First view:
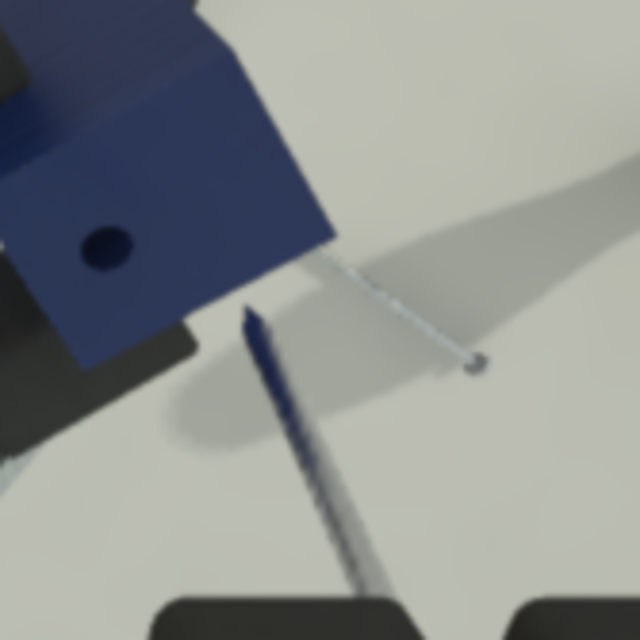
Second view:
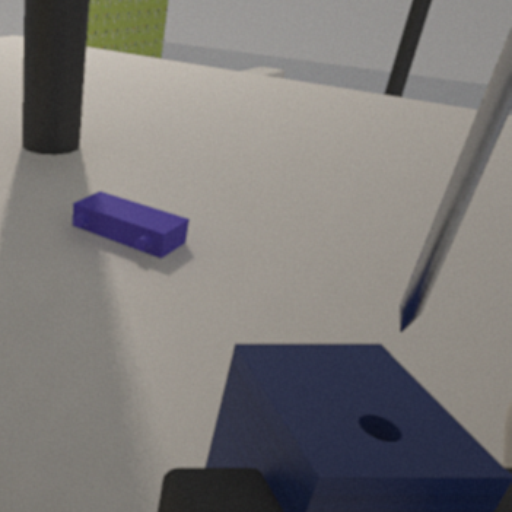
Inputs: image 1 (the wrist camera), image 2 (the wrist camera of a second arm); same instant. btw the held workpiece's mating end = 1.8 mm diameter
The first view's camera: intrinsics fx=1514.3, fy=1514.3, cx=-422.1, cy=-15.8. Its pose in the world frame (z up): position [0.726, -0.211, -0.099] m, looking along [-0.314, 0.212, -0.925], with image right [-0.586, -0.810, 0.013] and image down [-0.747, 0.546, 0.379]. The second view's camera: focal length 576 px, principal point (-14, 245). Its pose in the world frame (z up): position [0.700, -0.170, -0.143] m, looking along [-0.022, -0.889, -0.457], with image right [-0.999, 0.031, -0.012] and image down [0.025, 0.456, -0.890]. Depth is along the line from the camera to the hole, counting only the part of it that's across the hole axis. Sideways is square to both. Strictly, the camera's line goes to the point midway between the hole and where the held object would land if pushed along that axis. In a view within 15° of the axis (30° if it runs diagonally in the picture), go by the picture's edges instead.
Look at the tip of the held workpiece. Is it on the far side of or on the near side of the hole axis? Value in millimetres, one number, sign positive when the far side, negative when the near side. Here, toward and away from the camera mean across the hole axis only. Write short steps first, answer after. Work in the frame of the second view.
The second view: leading end at (401, 331), hole at (379, 428)
The first view: leading end at (246, 306), hole at (106, 248)
Let g be the gap along the axis, d the offset away from the second view's camera, and s the offset to the right in the second view
s ≈ -1.3 mm
In the second view it looks 9.2 mm out along the axis: 0.81 g + 0.59 d + 0.01 s = 9.2
In the first view it looks 5.2 mm across the axis (right is positive): 0.75 d - 0.66 s = 5.2
Solving: g = 7.2 mm, d = 5.8 mm
Answer: 5.8

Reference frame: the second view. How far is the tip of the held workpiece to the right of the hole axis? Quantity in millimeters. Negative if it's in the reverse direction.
-1.3

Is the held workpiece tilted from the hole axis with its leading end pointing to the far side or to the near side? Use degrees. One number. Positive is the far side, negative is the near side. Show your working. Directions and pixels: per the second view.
If it were straight, the held workpiece would be seen about 62° from end-on
It's seen about 52° from end-on
Its rear end leans 62 - 52 = 10° to the near side, so its leading end points to the far side
Answer: 10
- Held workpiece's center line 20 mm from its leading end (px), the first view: (350, 540)
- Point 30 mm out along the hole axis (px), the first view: (325, 601)
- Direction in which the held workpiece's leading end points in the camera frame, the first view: [0.15, -0.37, 0.92]
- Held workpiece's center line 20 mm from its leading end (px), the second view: (482, 137)
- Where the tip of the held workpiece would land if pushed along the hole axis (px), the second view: (377, 389)
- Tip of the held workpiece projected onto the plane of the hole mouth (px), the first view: (199, 241)
